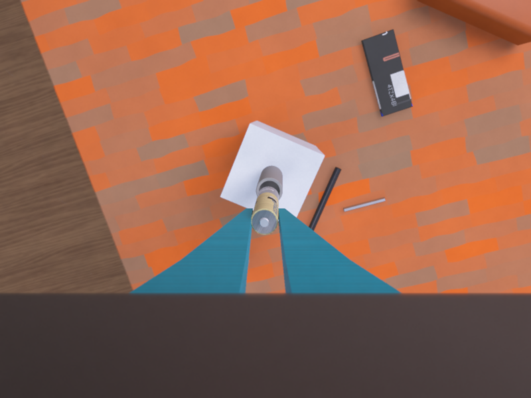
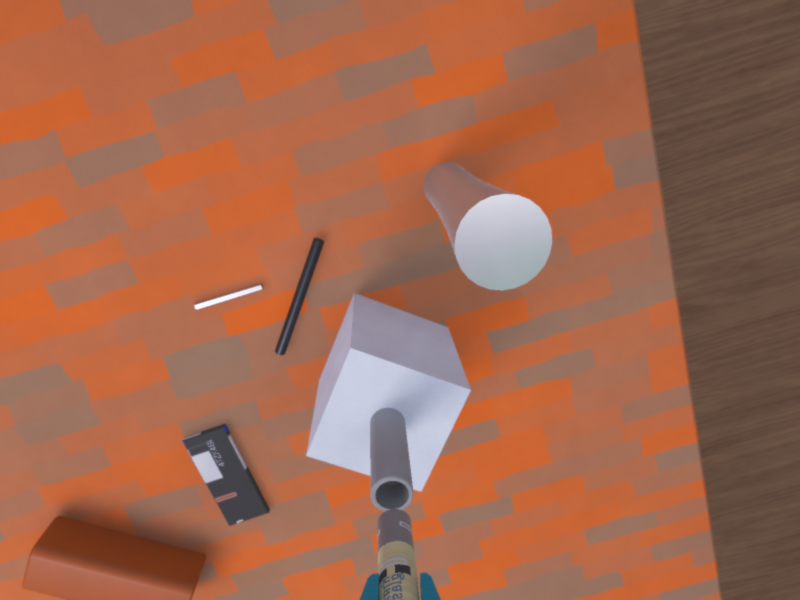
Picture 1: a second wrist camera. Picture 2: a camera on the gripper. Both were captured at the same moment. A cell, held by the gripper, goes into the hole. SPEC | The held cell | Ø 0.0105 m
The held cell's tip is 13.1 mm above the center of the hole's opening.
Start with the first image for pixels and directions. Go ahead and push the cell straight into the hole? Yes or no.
Yes. It's lined up and straight, so guide it straight in.
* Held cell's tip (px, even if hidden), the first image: (268, 196)
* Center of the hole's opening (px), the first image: (269, 191)
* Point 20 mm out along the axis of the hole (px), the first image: (268, 199)
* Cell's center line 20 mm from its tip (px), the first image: (266, 206)
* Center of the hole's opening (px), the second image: (392, 495)
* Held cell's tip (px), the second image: (394, 522)
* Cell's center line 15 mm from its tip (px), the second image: (396, 558)
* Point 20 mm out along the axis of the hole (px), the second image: (394, 538)
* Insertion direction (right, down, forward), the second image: [-0.05, -0.32, 0.95]
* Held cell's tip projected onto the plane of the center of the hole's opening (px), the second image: (392, 494)
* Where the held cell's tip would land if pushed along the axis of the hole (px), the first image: (269, 191)
